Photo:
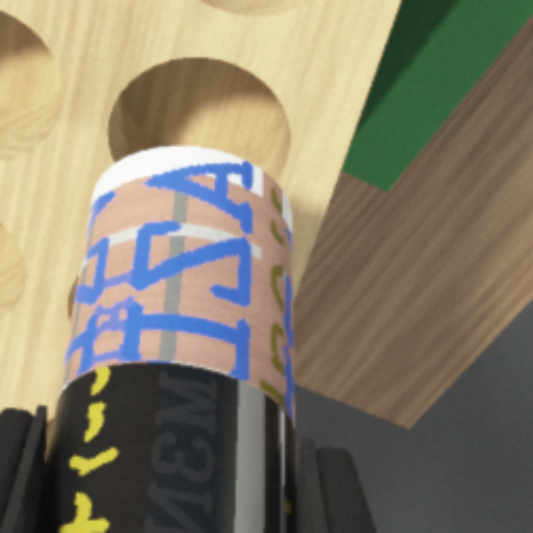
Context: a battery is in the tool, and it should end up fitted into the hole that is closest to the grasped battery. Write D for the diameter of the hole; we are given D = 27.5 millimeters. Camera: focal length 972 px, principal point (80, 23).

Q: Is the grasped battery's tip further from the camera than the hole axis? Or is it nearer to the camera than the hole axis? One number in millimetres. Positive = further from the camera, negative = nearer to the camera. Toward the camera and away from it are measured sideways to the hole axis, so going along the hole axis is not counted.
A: -1.0
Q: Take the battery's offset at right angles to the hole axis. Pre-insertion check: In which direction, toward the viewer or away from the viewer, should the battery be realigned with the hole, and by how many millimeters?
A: Away from the viewer, 1.0 mm
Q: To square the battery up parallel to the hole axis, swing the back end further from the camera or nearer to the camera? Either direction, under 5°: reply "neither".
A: Nearer
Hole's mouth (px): (197, 138)
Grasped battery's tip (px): (190, 210)
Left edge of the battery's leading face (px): (93, 201)
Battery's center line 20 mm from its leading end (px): (179, 347)
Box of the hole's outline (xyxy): [107, 57, 289, 214]
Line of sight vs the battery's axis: 52°
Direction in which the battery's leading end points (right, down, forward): [0.15, -0.65, 0.74]
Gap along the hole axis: 20.4 mm
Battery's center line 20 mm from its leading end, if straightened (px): (183, 312)
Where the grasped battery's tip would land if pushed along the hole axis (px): (195, 132)
